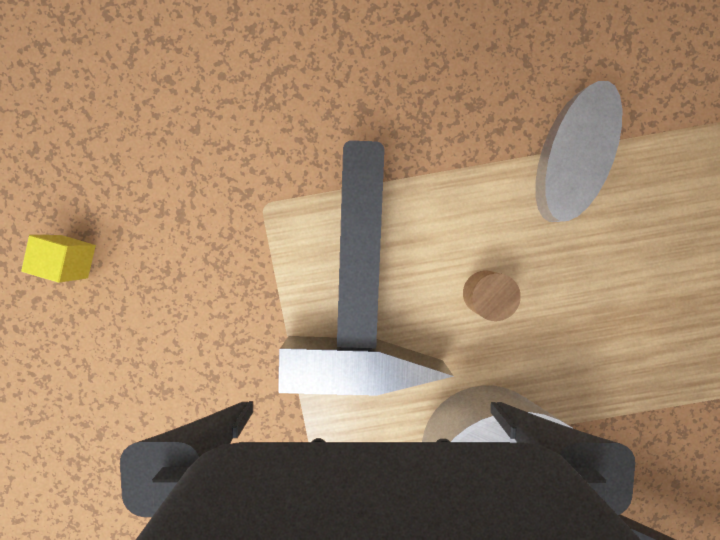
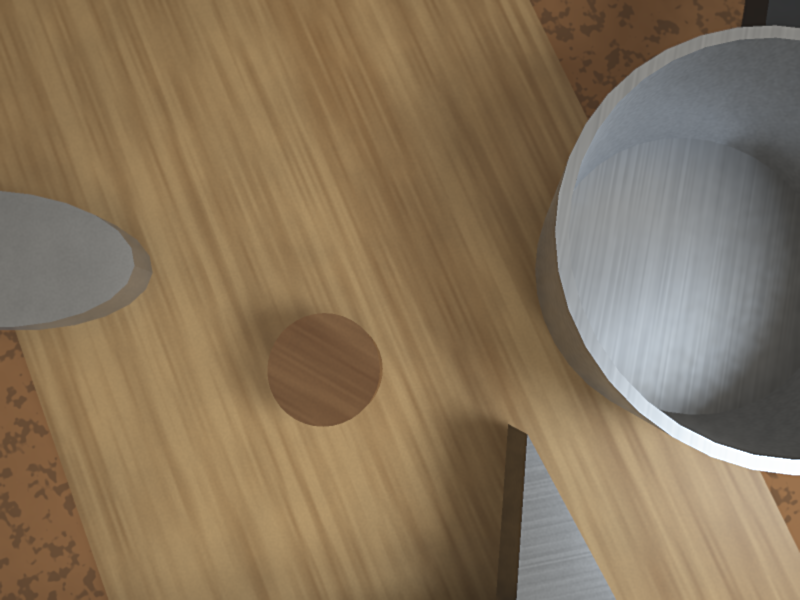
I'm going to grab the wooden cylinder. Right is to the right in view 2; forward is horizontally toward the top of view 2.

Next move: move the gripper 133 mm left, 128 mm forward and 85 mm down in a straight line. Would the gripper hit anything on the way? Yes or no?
No
